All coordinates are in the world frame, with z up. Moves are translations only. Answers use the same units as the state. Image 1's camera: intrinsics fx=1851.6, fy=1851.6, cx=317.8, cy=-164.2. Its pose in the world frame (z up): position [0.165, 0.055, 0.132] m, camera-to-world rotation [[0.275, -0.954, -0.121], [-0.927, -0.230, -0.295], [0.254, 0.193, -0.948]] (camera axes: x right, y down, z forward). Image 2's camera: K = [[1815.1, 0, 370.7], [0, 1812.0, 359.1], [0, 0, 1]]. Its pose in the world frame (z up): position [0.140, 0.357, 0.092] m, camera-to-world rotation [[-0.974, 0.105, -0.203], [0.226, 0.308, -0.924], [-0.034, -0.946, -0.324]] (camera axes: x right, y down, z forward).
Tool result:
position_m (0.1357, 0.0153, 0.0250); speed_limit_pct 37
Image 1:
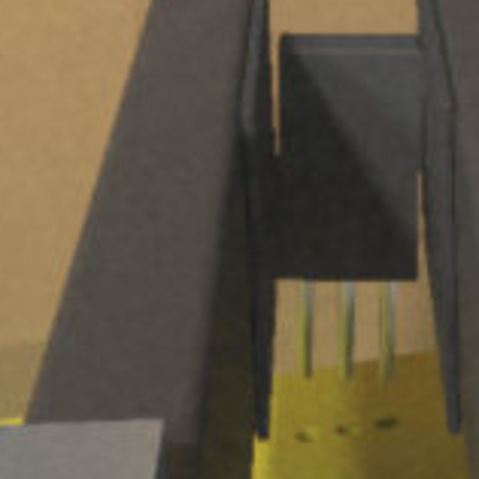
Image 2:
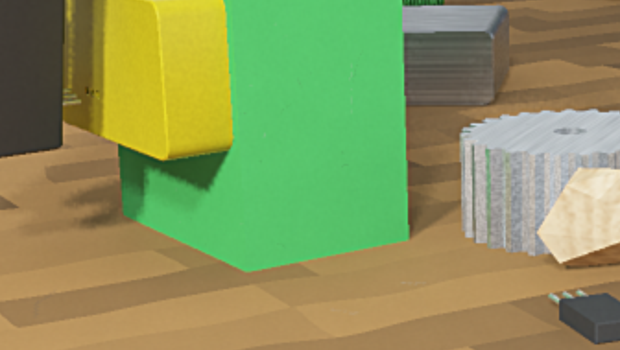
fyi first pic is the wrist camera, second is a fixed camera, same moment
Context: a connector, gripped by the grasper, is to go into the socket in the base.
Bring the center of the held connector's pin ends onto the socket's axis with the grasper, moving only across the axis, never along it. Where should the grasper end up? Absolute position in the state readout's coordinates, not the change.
(0.1357, 0.0153, 0.0251)
